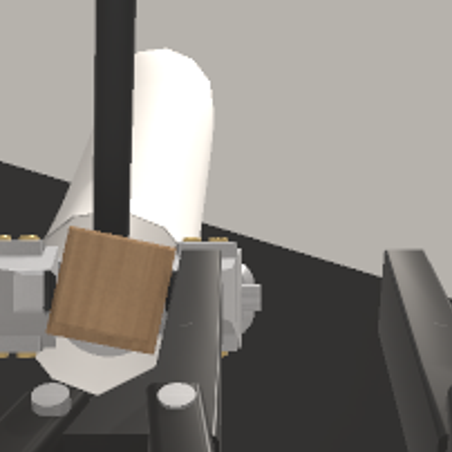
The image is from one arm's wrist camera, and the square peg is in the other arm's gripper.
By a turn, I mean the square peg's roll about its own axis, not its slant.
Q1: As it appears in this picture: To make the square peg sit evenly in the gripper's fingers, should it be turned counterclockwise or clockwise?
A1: Counterclockwise

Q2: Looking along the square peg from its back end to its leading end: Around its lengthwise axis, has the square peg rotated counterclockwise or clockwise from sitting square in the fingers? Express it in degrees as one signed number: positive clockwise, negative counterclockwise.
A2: -11

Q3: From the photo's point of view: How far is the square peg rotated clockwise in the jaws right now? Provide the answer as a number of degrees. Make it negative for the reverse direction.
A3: 11

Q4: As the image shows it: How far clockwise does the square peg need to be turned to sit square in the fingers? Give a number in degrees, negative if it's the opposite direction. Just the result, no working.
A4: -11
